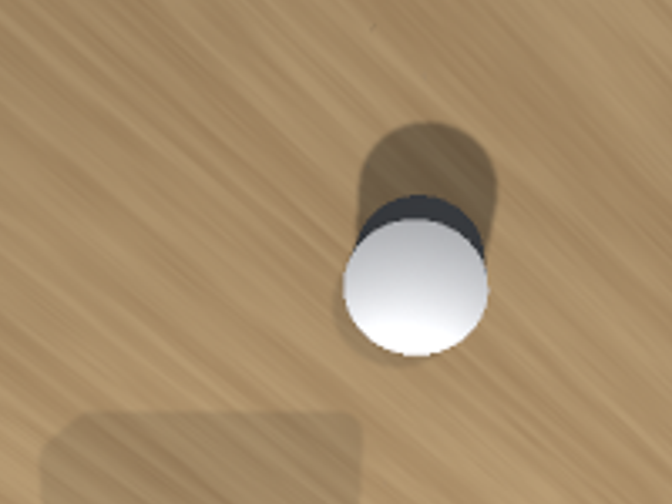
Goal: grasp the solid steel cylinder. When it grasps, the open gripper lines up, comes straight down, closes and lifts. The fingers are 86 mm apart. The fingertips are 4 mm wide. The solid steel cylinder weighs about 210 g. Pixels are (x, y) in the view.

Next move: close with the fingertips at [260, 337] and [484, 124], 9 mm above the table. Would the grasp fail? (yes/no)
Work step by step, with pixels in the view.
Way in: clear.
The fingers overlap it by 16 mm from their tips.
They only catch its edge, so the first finger pushes it aside.
Answer: yes
